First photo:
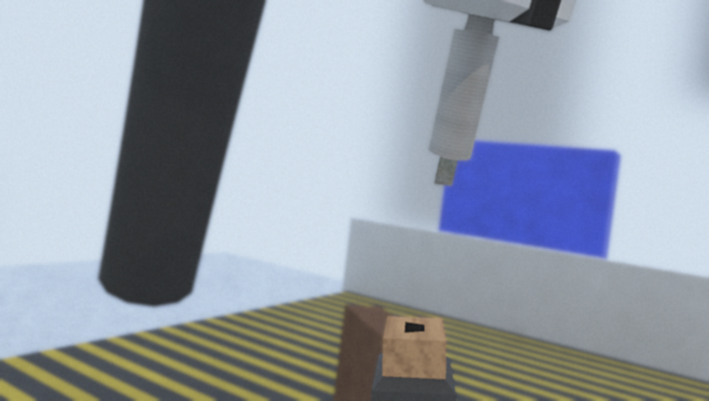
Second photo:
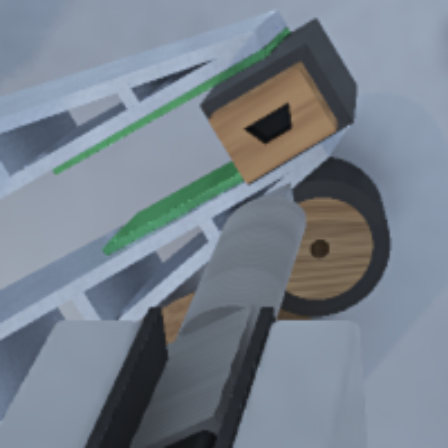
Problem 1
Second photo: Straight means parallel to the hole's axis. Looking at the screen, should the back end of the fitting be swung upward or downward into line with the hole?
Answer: upward
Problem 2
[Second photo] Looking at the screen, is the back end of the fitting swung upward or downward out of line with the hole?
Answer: downward
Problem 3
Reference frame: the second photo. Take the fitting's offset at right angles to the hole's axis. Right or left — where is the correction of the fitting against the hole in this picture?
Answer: Left
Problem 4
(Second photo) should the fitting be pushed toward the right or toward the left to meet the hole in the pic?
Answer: toward the left
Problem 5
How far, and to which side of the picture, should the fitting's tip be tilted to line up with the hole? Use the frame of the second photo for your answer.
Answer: 6.9° to the left
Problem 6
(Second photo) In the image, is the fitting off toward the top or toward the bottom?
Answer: Bottom
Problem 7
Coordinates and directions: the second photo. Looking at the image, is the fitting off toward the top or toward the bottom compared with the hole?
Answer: It's off toward the bottom of the image.
